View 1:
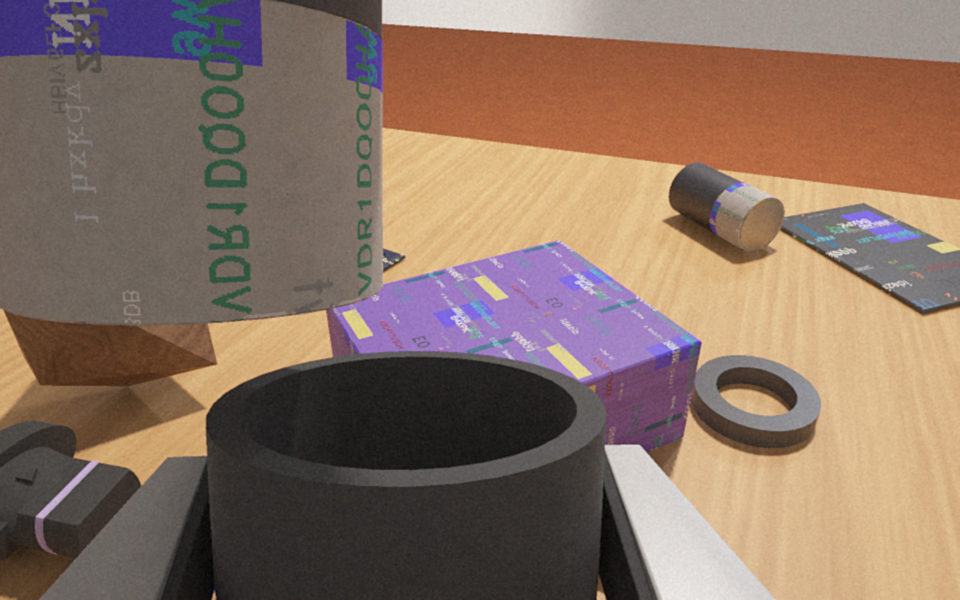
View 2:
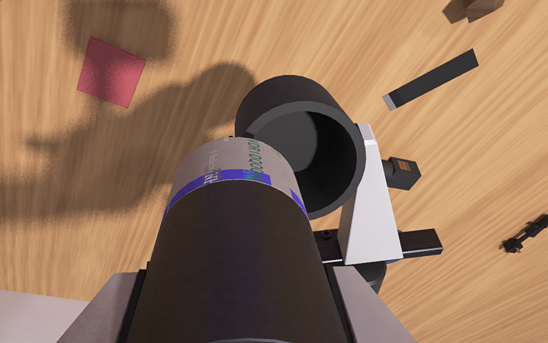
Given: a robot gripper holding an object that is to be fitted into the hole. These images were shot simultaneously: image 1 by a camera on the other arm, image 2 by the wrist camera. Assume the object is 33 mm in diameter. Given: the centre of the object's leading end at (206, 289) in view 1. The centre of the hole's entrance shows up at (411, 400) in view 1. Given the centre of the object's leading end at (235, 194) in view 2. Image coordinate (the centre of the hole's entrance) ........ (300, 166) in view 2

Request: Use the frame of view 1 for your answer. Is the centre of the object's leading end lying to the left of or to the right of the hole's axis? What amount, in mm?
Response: Left, 19 mm
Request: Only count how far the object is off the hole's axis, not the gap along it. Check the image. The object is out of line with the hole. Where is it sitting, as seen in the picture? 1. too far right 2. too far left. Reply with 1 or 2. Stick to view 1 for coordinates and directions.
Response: 2
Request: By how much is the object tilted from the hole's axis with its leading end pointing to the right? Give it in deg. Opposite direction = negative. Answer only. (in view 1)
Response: 0
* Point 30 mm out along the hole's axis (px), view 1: (410, 93)
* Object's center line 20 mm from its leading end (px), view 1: (196, 68)
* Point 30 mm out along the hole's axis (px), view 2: (320, 223)
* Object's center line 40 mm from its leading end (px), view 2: (237, 308)
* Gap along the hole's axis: 12 mm
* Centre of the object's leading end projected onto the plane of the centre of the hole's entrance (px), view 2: (235, 175)
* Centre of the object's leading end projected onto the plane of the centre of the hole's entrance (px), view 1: (213, 405)
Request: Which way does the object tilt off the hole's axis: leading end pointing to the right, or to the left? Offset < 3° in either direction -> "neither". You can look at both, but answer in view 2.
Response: neither
